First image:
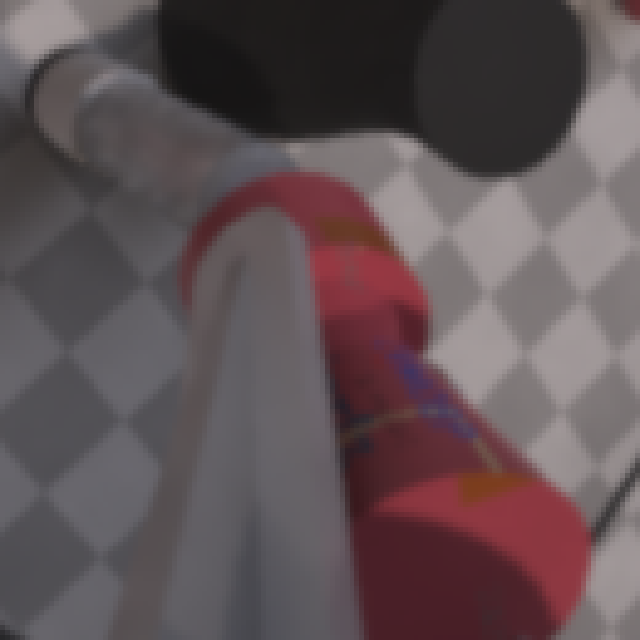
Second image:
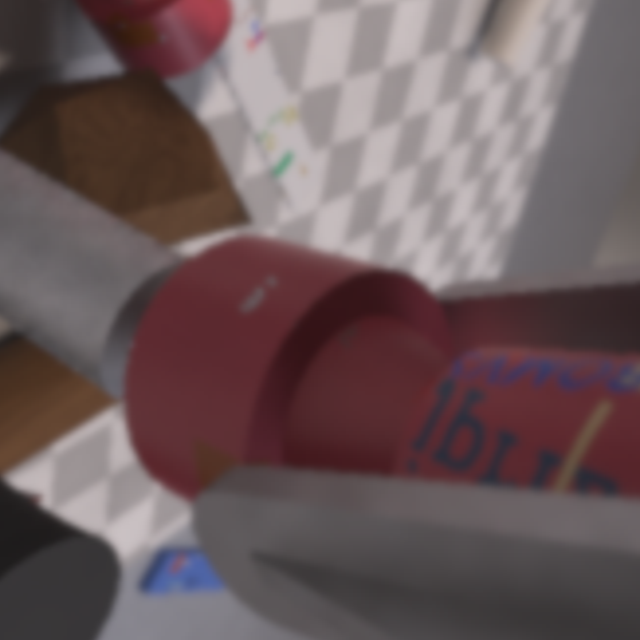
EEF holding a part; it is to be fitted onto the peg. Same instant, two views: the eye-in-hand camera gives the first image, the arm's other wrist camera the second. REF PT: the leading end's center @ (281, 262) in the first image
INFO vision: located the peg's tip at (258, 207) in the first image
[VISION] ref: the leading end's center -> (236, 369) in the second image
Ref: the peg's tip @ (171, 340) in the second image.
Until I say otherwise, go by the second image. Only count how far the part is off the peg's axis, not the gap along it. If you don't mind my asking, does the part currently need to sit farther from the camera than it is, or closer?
farther
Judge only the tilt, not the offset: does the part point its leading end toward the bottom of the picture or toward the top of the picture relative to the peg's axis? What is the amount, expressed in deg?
7 degrees down
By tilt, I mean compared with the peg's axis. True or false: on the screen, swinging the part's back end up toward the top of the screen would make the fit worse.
True
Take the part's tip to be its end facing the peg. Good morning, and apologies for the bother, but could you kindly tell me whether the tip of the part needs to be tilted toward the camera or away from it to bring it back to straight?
Toward
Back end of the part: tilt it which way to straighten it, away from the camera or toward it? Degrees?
Away from the camera, 18°
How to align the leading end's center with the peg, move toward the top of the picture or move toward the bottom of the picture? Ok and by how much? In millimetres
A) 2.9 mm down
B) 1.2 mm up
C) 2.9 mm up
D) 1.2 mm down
D
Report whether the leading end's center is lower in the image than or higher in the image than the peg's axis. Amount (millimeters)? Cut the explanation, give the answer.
1.2 mm higher
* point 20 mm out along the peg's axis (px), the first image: (319, 245)
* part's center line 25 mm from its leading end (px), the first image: (337, 379)
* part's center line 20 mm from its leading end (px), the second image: (370, 424)
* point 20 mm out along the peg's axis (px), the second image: (299, 422)
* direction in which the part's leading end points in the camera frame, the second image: [-0.72, -0.25, 0.65]
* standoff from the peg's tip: 12.2 mm
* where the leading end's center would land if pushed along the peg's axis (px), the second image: (158, 319)
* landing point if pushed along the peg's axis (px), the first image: (246, 238)
